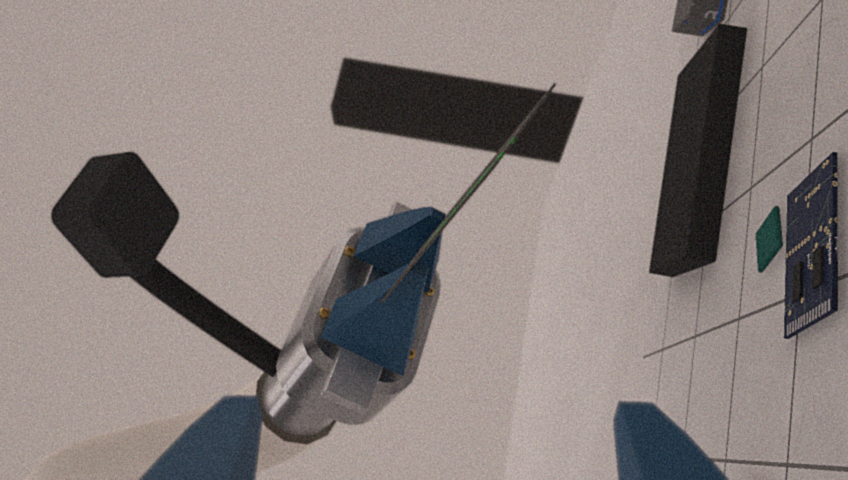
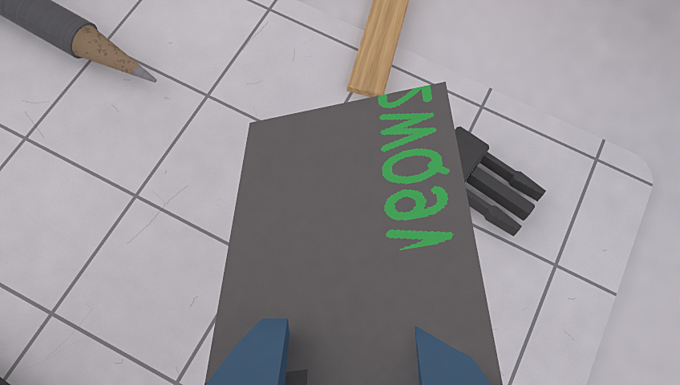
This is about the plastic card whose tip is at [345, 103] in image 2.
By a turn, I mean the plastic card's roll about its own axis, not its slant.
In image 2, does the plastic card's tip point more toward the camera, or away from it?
away
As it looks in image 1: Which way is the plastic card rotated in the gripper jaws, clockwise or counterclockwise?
clockwise
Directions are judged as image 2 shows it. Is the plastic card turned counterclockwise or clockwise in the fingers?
counterclockwise
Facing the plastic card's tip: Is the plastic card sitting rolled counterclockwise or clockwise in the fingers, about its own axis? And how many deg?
clockwise, 15°
